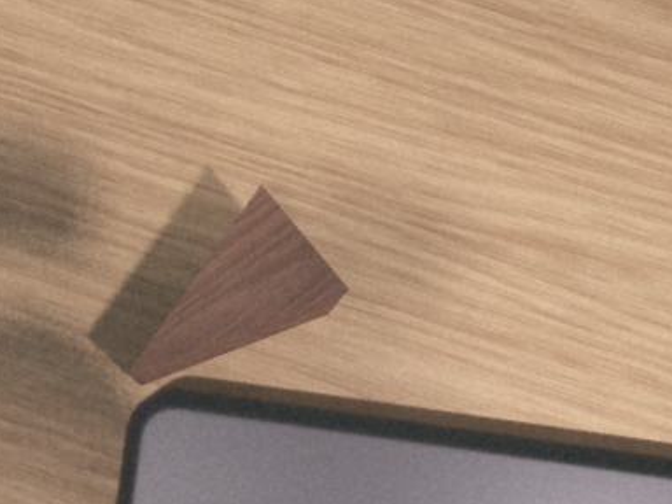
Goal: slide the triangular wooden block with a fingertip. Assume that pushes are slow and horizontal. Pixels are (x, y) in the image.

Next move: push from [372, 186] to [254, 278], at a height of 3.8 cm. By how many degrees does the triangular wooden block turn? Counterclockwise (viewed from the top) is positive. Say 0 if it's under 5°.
0
